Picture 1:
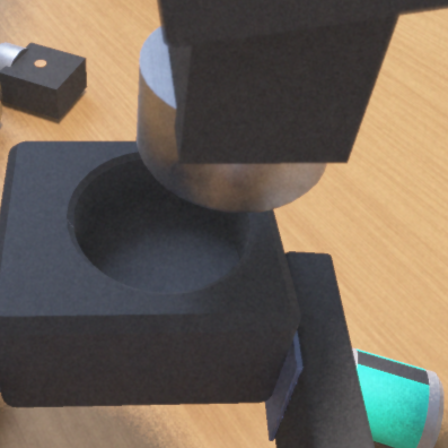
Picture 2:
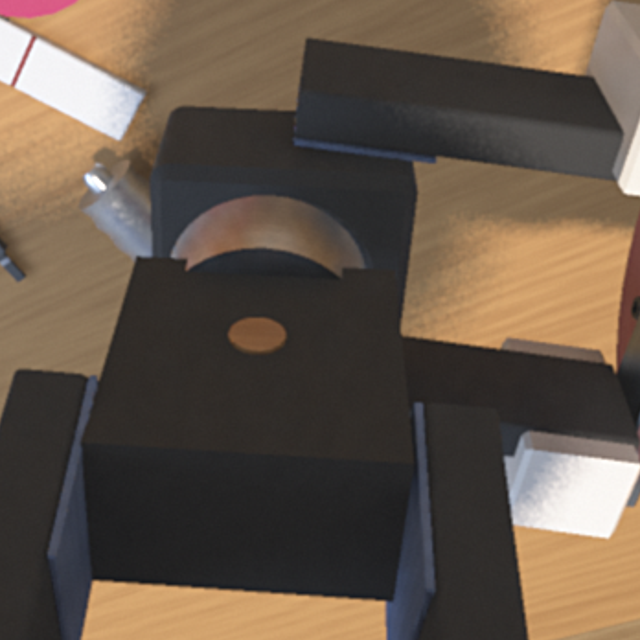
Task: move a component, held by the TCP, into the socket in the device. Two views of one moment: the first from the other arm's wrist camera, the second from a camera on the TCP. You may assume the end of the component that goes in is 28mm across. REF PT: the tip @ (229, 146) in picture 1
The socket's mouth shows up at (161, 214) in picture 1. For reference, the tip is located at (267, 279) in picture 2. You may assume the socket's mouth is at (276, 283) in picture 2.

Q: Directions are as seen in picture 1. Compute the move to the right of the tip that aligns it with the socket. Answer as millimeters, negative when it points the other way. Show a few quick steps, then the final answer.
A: Tip at (229, 146), socket at (161, 214)
Gap along the axis ≈ 13.6 mm
Pushed straight in, it lands at (218, 208)
Its miss has a component of 55.4 px to the right
Scale that way ≈ 6.19 px/mm
Offset = 55.4 / 6.19 = 8.9 mm
Final answer: -8.9
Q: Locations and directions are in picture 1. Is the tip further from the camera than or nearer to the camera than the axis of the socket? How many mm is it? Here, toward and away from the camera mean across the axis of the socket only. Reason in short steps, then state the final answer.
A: Picture 1: tip at (229, 146), socket at (161, 214)
Picture 2: tip at (267, 279), socket at (276, 283)
Let g be the gap along the axis, d the offset away from picture 1's camera, and s the offset to the right in picture 1
s ≈ 9.0 mm
In picture 1 it looks 10.9 mm out along the axis: 0.67 g + 0.74 d - 0.05 s = 10.9
In picture 2 it looks -1.3 mm across the axis (right is positive): -0.98 d + 0.19 s = -1.3
Solving: g = 13.5 mm, d = 3.1 mm
Final answer: Further, 3.1 mm
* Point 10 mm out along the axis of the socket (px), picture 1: (165, 170)
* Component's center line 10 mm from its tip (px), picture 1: (239, 92)
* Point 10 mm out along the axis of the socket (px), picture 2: (274, 319)
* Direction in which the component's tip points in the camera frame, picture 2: [0.07, -0.54, 0.84]
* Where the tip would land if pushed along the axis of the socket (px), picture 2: (270, 231)
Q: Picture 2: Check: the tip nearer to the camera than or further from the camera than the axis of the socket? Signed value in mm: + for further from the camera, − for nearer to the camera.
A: -9.4
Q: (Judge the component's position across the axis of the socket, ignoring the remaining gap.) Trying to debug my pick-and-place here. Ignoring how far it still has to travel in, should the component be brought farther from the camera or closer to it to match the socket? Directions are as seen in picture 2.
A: Farther
